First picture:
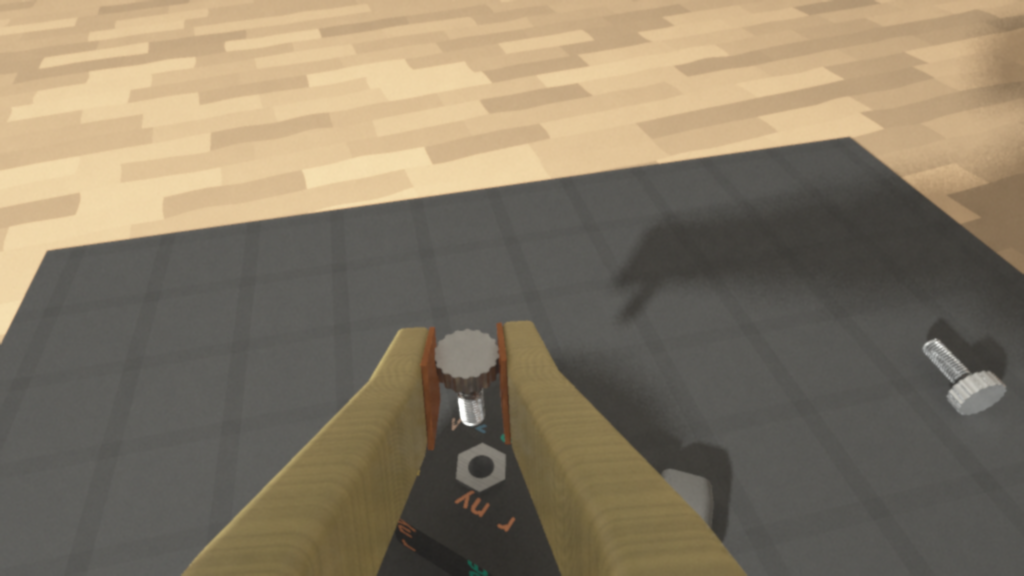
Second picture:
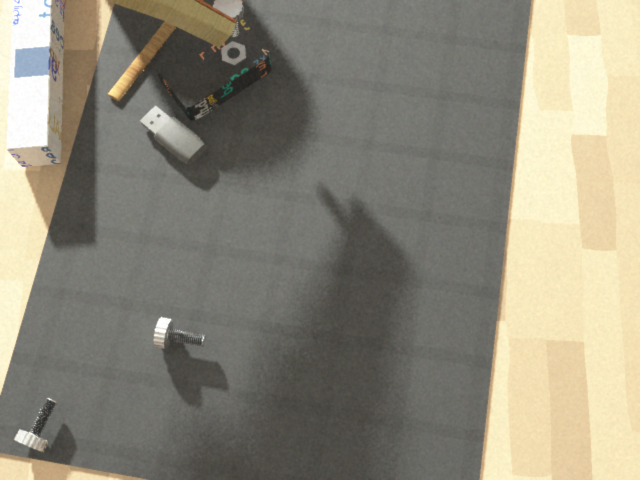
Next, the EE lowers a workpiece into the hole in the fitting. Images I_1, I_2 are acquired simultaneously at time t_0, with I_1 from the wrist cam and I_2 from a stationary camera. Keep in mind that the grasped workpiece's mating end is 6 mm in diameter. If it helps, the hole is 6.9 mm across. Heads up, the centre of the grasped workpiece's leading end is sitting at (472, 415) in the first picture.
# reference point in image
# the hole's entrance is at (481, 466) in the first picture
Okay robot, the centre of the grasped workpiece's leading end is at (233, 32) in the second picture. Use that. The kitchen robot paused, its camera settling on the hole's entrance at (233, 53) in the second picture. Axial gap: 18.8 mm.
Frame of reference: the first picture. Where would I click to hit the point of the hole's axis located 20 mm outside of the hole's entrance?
(477, 420)

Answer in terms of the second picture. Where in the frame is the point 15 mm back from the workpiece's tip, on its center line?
(229, 15)

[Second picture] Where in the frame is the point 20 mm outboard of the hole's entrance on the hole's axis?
(228, 31)

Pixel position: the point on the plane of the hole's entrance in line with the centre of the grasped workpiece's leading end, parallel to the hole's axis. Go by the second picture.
(238, 52)

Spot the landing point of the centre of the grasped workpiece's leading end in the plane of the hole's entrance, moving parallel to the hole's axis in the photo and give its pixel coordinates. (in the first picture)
(476, 459)

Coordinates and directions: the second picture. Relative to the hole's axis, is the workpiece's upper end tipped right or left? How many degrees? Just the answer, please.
0°
